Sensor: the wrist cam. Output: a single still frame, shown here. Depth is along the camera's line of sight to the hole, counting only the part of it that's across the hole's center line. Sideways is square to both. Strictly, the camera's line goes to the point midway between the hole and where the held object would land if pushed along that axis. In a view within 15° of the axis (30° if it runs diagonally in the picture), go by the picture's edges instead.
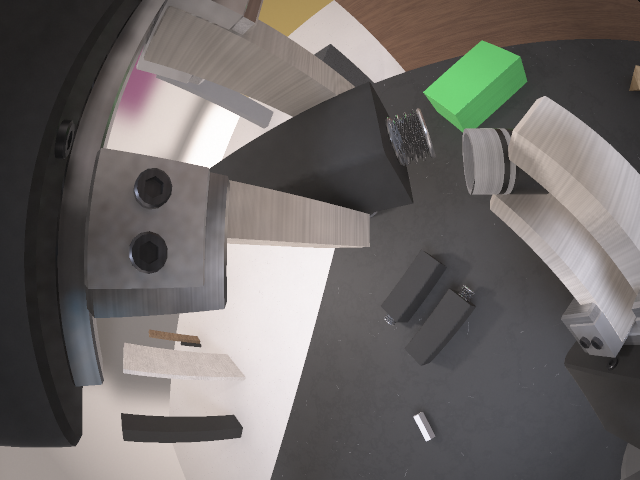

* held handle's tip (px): [428, 132]
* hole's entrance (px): [468, 161]
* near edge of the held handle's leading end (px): [428, 131]
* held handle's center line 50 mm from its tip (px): [289, 179]
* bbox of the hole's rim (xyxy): [463, 133, 474, 189]
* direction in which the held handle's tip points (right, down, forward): [0.84, -0.18, -0.51]
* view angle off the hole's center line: 80 degrees
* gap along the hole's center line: 11 mm
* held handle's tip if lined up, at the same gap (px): [431, 163]

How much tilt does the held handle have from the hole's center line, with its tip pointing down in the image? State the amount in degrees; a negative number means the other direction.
-11

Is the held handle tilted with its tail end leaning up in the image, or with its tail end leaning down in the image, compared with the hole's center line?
down

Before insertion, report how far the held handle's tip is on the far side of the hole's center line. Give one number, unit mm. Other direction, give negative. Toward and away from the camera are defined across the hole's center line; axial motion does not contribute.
-1

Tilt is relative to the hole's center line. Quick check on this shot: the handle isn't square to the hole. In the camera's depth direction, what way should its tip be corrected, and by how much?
Away from the camera, 3°
